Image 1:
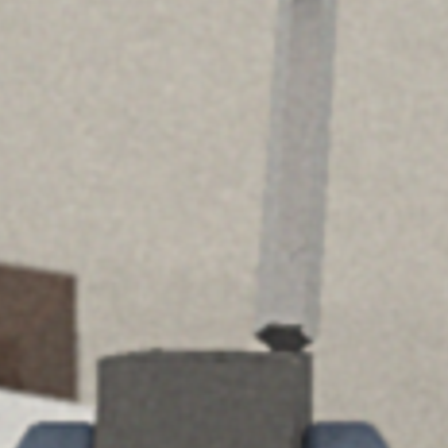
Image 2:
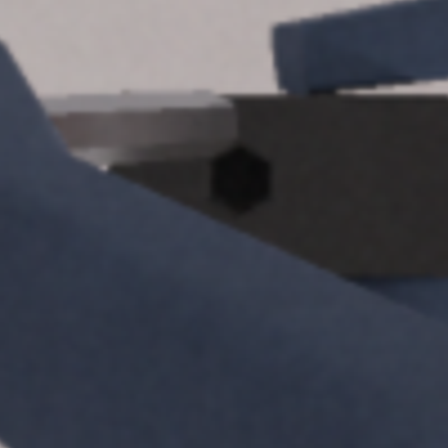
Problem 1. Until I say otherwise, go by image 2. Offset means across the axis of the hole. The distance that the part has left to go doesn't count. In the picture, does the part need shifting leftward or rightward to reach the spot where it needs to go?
It needs shifting rightward.
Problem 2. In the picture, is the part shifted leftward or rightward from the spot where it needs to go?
It's shifted leftward.
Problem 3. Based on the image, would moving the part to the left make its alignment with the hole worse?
Yes
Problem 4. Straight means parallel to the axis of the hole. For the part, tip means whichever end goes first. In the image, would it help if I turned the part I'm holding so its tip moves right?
No
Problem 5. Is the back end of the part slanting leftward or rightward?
It slants leftward.
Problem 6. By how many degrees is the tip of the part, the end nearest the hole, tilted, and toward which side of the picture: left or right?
29° to the right
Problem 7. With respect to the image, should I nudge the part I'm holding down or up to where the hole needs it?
down
